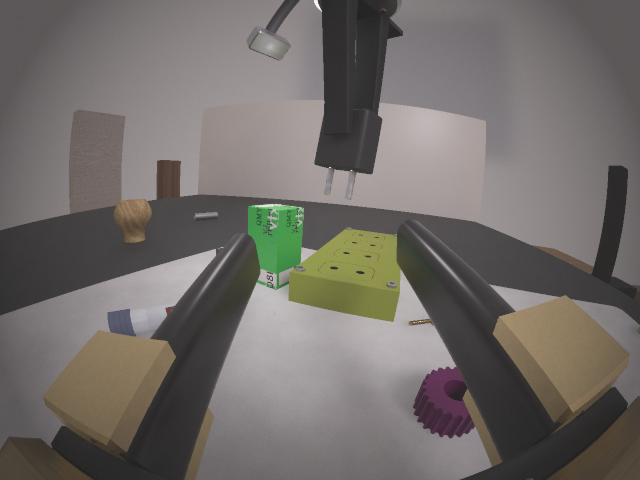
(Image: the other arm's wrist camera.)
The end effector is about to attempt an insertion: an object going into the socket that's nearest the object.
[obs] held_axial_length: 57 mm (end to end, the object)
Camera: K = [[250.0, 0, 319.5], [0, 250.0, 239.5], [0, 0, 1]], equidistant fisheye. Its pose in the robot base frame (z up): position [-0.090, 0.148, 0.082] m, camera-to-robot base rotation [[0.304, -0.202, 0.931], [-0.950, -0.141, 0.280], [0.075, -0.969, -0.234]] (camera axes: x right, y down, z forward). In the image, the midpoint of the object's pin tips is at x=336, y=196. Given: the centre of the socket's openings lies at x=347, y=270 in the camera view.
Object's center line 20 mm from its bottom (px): x=342, y=167
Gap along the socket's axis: 49.9 mm
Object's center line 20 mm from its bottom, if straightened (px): x=339, y=166
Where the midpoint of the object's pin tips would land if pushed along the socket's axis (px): x=330, y=267
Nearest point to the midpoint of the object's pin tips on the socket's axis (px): x=354, y=198
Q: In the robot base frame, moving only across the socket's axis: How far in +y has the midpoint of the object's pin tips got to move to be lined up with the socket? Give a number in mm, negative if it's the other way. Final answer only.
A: -11.7
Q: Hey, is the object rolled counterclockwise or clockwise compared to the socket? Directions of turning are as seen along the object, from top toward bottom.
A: Clockwise
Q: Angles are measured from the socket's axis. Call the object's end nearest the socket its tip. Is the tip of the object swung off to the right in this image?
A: No.
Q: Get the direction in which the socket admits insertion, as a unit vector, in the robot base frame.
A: [0.00, 0.00, -1.00]
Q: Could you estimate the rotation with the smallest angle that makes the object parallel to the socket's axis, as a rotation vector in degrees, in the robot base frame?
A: [-6, -3, 0]
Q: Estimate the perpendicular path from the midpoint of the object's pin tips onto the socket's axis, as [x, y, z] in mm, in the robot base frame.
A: [1.2, -11.7, 0.0]
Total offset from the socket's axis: 11.8 mm
